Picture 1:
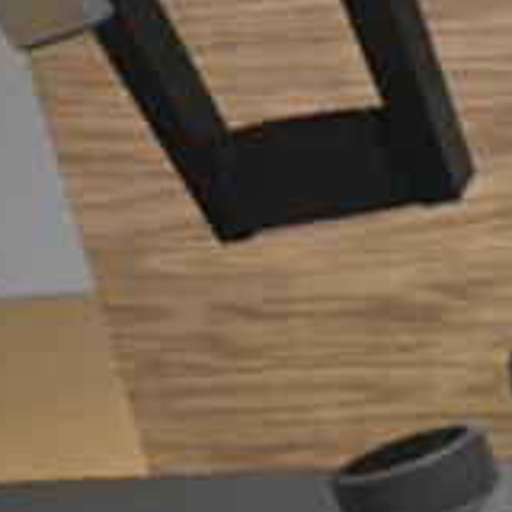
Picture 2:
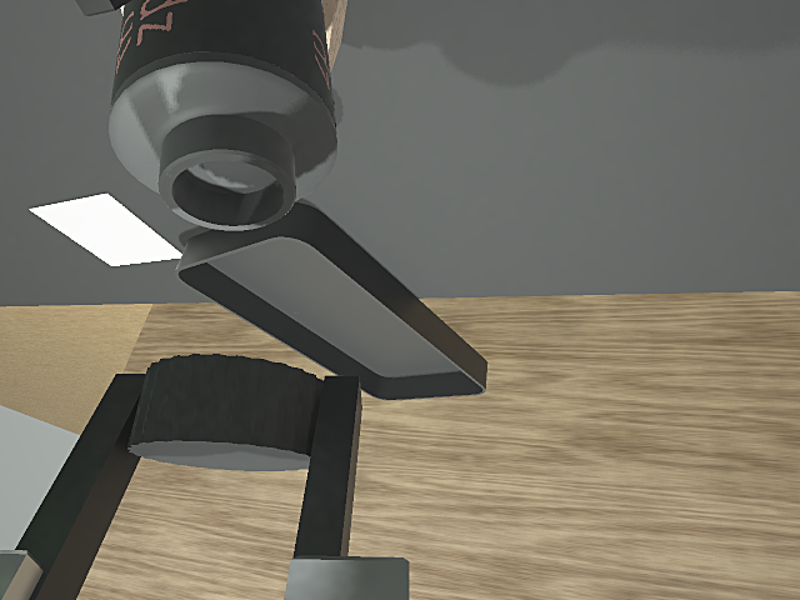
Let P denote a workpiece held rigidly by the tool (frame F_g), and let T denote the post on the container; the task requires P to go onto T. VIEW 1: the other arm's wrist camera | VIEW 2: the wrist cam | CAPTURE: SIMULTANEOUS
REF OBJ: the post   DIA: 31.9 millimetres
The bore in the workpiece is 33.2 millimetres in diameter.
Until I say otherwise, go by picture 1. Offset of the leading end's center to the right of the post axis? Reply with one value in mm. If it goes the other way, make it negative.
3.4
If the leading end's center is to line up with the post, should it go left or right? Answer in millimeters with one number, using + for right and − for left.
-3.4
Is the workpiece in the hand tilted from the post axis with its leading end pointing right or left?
left
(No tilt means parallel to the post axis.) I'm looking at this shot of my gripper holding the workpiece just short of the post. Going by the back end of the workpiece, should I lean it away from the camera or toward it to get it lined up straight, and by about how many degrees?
Away from the camera, 5°
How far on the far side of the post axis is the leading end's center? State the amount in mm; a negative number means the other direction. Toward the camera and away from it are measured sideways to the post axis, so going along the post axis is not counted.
6.2
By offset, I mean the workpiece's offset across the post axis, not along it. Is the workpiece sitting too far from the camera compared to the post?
Yes
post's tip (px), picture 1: (405, 449)
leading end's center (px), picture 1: (338, 217)
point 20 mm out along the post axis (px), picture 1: (368, 352)
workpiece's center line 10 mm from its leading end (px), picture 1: (325, 161)
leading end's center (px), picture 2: (240, 382)
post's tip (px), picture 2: (229, 196)
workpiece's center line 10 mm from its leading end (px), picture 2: (232, 429)
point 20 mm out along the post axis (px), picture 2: (229, 267)
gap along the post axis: 45.0 mm
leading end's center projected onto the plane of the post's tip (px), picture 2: (239, 212)
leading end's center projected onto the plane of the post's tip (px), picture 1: (419, 438)
